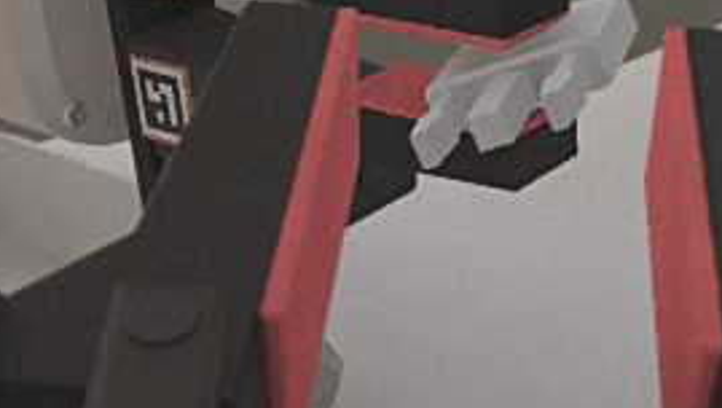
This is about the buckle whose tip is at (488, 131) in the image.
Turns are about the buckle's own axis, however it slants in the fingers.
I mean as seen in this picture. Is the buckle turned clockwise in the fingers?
No

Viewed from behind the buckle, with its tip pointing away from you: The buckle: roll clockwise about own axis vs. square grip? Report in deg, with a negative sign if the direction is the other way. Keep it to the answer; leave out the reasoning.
19.0

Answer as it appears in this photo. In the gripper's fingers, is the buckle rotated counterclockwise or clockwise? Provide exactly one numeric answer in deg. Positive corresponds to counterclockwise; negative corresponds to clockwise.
19.0

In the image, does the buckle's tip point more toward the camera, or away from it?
Toward

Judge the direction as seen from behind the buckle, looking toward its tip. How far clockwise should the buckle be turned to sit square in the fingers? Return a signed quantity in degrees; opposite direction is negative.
-19.0
